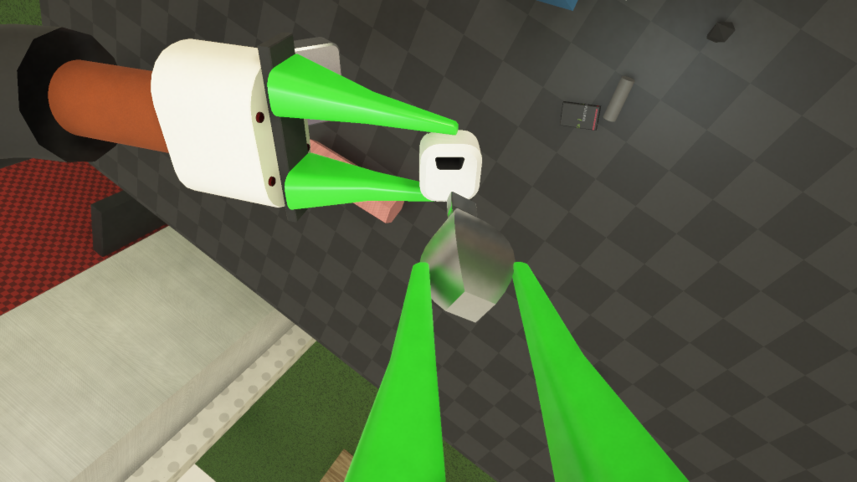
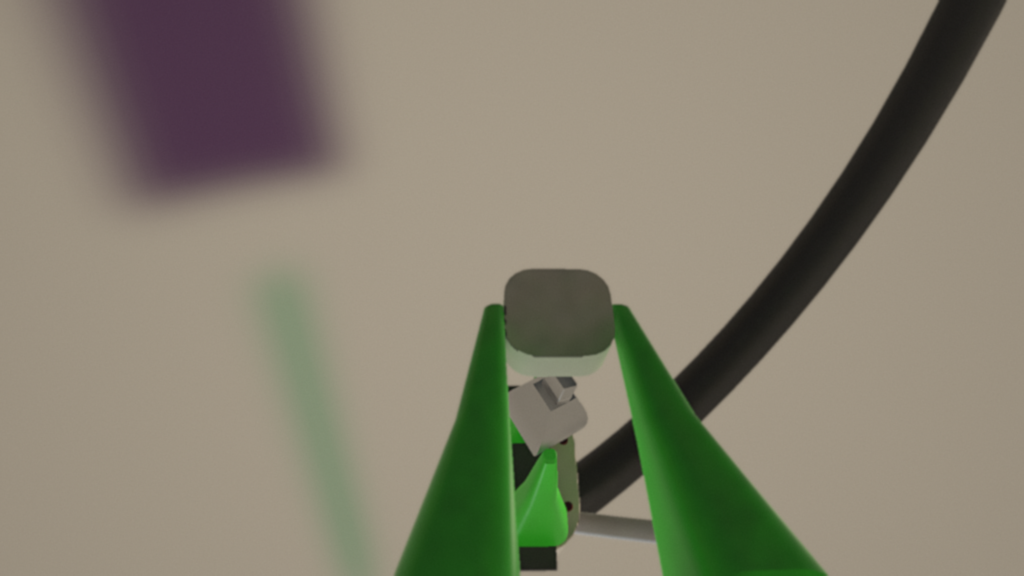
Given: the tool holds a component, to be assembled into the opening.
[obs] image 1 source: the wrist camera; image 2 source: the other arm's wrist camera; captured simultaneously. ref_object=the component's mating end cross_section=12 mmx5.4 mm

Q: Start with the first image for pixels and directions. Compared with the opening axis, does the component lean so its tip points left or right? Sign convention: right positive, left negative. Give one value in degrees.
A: 2
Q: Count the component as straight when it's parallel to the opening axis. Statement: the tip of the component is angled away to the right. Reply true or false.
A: true
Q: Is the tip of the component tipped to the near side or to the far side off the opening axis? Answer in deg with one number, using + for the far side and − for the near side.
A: -4
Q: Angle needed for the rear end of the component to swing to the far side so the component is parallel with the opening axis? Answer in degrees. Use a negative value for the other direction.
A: -4
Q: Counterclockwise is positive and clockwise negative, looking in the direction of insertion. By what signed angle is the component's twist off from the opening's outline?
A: -30°
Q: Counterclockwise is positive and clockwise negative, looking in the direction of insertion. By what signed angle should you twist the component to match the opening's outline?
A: +30°
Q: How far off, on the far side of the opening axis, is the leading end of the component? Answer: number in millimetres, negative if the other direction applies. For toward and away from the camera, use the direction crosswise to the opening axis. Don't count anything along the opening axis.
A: 0.5
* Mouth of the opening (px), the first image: (449, 163)
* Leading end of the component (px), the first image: (460, 201)
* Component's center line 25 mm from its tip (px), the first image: (464, 244)
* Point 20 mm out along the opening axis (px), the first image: (453, 187)
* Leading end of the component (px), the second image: (562, 374)
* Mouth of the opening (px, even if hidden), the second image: (575, 340)
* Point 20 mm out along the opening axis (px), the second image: (566, 367)
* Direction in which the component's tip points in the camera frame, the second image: [0.13, -0.55, -0.83]
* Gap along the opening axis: 29.6 mm
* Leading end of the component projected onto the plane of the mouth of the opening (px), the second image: (574, 334)
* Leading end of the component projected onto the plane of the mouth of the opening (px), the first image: (454, 163)
